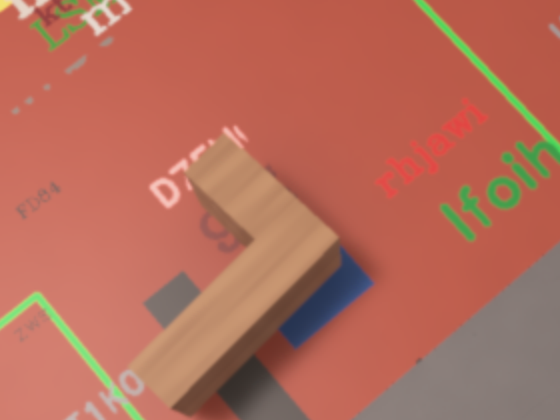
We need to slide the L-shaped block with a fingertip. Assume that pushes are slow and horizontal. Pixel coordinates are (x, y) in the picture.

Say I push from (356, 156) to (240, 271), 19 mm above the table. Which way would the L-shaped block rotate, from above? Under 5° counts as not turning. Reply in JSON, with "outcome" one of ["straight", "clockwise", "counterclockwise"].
{"outcome": "straight"}
